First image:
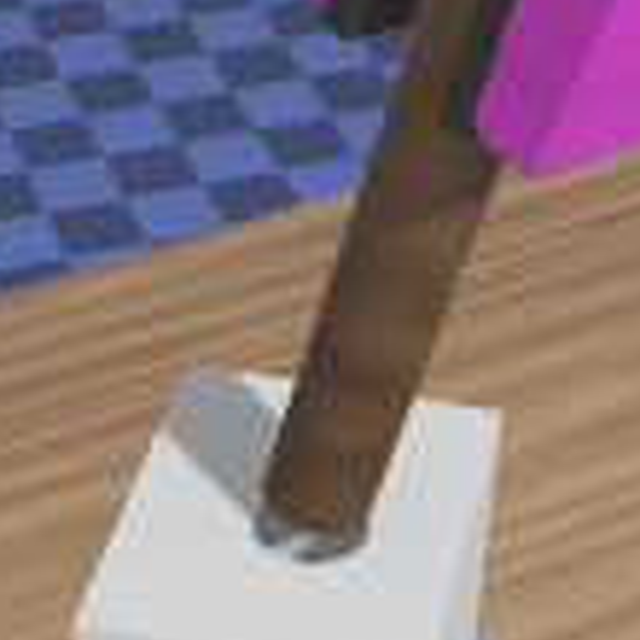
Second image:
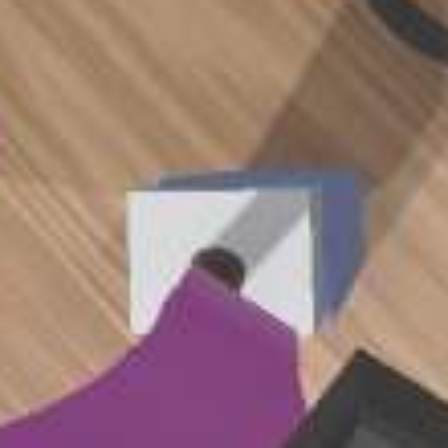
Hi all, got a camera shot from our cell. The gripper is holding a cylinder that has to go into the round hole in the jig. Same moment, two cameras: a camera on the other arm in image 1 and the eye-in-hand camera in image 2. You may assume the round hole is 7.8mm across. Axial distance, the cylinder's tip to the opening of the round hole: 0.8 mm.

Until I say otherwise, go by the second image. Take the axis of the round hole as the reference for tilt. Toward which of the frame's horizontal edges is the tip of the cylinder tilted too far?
Toward the top edge

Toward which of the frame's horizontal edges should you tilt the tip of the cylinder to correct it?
Toward the bottom edge
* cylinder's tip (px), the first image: (314, 502)
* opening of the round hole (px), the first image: (311, 524)
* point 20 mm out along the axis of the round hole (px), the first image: (323, 268)
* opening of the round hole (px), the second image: (214, 271)
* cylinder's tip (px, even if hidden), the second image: (221, 270)
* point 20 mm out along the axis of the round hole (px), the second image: (191, 283)
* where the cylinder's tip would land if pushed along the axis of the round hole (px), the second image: (222, 270)
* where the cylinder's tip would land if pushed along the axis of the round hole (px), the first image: (313, 512)

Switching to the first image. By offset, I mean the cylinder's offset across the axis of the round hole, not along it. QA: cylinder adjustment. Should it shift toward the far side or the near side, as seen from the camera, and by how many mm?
Near side, 1.3 mm

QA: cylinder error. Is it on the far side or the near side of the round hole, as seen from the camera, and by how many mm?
Far side, 1.3 mm
